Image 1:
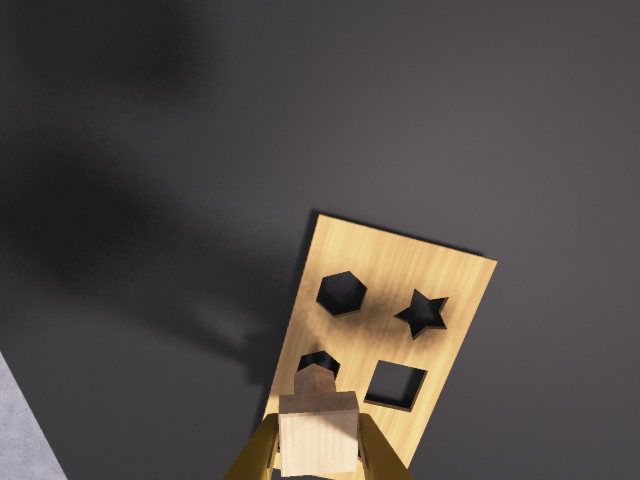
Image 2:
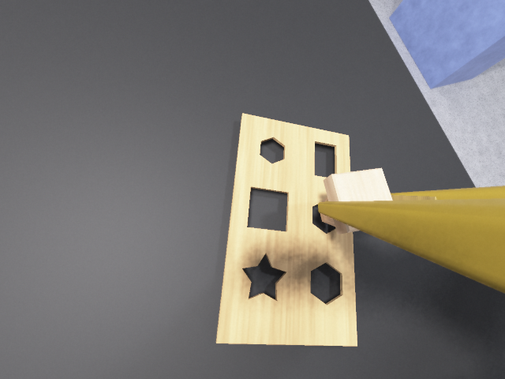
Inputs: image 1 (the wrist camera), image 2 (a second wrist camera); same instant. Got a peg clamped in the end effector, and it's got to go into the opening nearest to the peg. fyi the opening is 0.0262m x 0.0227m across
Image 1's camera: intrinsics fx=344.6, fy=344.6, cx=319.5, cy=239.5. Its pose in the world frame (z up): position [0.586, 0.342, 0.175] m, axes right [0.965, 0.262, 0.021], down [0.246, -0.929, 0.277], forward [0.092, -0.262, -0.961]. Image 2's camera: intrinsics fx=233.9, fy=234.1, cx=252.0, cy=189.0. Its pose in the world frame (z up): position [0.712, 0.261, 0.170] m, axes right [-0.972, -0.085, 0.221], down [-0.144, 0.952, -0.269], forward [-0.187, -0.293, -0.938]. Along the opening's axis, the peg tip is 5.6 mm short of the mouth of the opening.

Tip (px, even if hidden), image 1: [313, 380]
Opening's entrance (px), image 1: [318, 369]
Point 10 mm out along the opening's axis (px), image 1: [318, 382]
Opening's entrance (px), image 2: [326, 216]
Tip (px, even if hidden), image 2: [332, 211]
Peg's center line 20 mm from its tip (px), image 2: [346, 205]
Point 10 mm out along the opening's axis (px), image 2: [333, 214]
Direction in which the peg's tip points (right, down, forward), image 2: [-0.16, 0.28, 0.95]
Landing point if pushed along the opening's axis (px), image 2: [328, 212]
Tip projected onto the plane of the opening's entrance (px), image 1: [313, 374]
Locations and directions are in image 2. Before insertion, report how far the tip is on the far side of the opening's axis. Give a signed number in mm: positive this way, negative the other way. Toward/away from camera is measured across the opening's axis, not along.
3
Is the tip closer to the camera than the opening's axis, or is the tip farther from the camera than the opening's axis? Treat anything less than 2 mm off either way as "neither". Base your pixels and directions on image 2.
Farther
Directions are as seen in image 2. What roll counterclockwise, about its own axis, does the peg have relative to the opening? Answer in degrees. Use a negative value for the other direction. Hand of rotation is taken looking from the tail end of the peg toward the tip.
15
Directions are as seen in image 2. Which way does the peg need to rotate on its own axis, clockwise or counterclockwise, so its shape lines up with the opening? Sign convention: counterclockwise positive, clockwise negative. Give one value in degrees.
-15
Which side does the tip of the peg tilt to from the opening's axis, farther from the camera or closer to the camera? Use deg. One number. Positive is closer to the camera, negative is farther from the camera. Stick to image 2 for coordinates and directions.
-3
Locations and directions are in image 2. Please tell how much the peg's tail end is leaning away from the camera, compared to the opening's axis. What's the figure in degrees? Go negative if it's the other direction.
-3
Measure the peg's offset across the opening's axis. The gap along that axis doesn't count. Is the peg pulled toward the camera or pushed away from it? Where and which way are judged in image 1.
pushed
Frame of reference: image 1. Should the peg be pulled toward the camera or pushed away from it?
pulled
